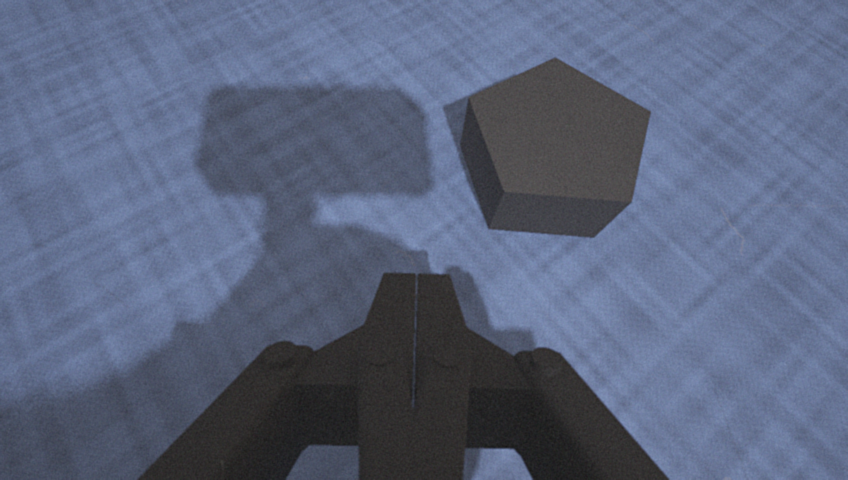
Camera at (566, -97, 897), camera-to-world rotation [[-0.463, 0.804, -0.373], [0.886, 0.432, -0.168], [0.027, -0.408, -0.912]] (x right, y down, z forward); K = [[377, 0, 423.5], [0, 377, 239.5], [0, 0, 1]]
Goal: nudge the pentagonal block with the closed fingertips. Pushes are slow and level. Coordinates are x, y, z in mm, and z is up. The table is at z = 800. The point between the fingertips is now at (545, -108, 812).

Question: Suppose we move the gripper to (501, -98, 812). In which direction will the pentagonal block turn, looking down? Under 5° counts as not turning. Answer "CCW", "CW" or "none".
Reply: none

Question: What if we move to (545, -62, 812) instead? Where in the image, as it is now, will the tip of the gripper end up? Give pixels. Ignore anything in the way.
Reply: (606, 398)
